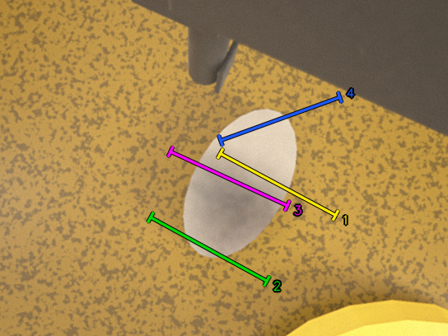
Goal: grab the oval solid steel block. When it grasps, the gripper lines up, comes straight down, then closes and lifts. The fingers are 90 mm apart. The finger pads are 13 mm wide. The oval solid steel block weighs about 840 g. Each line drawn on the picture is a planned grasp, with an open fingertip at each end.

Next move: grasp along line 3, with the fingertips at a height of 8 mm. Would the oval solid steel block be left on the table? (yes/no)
no
